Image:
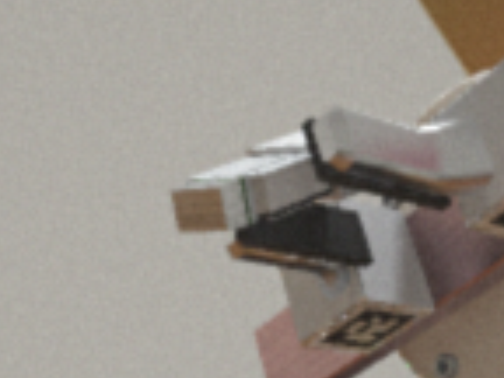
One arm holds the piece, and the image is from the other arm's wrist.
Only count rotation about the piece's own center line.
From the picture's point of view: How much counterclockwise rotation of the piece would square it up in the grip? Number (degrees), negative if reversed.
30
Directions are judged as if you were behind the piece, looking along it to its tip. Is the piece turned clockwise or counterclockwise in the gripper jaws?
counterclockwise
